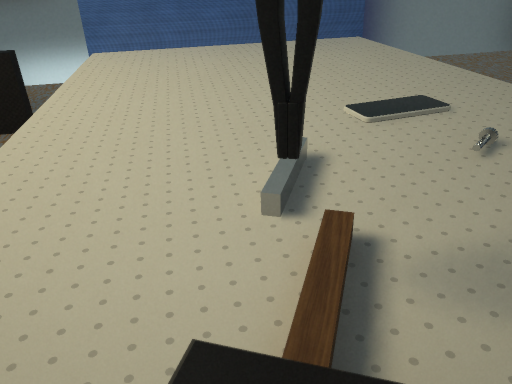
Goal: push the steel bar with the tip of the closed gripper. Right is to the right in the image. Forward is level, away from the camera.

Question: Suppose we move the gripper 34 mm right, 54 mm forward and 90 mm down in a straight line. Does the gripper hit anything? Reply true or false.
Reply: true
